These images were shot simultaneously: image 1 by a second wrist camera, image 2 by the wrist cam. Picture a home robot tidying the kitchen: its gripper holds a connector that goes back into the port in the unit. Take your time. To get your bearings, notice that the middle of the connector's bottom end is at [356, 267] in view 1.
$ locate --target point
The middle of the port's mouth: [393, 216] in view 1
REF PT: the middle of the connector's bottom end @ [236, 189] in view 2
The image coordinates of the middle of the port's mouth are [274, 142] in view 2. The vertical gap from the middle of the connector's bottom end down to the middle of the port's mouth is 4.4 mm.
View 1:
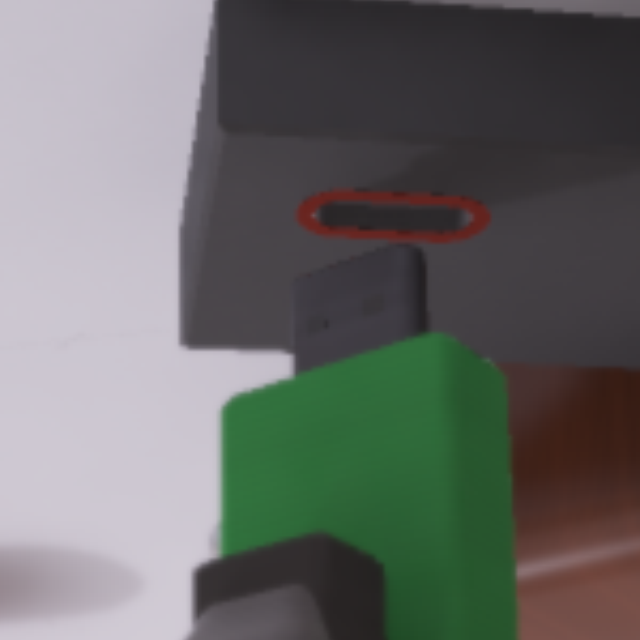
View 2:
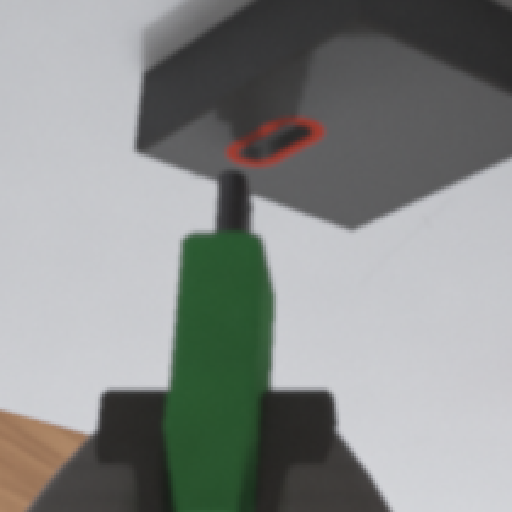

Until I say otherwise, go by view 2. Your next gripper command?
Turn the connector 43 deg clockwise, as seen from its tail end. Move the connector 3 mm right and 1 mm to the near side. Then slide it straight in.

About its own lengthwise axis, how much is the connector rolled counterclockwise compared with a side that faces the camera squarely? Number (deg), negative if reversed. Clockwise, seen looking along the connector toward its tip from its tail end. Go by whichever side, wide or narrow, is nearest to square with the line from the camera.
7
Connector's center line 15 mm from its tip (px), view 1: [364, 526]
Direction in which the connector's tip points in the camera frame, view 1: [-0.02, -0.96, 0.29]
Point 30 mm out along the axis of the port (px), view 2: [256, 487]
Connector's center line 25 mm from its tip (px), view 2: [216, 481]
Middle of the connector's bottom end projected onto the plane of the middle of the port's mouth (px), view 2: [239, 144]
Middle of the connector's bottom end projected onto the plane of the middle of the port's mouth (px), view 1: [354, 195]
